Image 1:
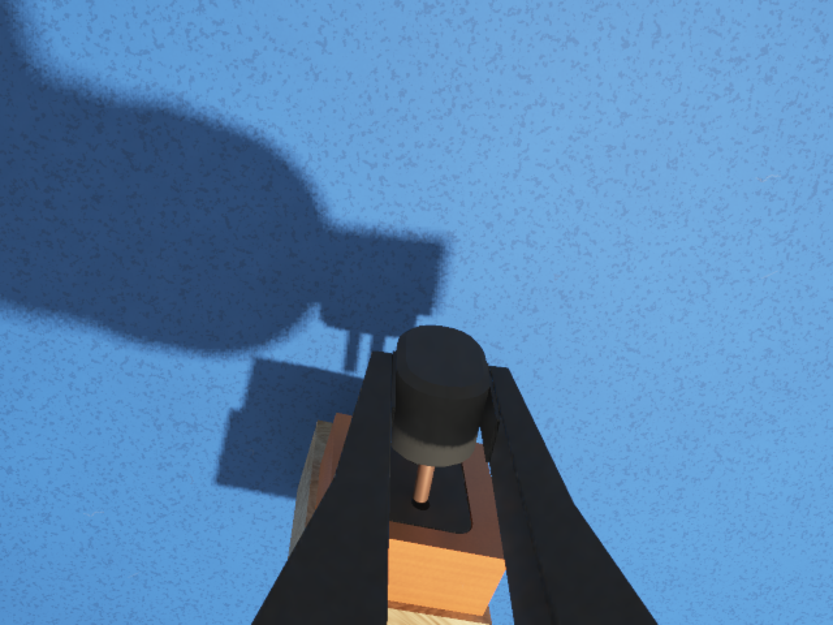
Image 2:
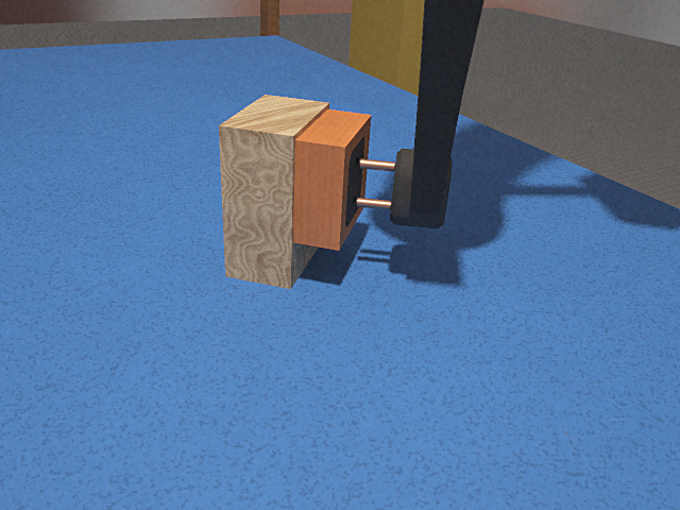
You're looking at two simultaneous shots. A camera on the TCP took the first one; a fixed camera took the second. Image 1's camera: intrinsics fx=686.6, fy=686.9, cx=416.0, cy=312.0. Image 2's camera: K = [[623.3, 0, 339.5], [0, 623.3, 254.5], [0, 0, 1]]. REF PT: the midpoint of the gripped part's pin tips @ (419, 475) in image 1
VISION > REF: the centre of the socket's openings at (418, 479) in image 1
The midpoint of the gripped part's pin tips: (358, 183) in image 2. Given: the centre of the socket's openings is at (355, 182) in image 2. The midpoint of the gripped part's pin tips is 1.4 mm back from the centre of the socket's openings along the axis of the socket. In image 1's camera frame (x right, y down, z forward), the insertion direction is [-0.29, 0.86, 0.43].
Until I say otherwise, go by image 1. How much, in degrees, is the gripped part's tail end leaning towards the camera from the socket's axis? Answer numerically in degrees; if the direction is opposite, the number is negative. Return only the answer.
+2

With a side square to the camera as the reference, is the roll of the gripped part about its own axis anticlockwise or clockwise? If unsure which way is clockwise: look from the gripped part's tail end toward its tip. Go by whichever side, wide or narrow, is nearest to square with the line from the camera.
anticlockwise

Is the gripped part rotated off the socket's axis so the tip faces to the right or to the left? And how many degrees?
8° right

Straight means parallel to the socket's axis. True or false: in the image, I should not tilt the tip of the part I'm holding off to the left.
False

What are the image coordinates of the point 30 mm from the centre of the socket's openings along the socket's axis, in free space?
(451, 396)

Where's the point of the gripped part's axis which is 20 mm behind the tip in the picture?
(430, 419)

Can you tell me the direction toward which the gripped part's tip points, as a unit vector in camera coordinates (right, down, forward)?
[-0.16, 0.88, 0.44]

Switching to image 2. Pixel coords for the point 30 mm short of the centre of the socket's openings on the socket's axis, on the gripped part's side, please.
(419, 191)

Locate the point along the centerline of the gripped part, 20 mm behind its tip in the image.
(401, 187)

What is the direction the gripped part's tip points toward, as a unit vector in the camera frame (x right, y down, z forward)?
[-0.99, -0.11, 0.08]

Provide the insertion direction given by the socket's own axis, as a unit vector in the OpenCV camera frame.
[-0.96, -0.17, 0.20]

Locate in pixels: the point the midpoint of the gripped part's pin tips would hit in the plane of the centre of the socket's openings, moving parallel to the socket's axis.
(355, 182)

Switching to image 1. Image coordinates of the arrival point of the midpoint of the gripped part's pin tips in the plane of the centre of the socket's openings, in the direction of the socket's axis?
(417, 479)

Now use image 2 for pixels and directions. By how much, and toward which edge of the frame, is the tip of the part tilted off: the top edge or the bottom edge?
3° toward the bottom edge
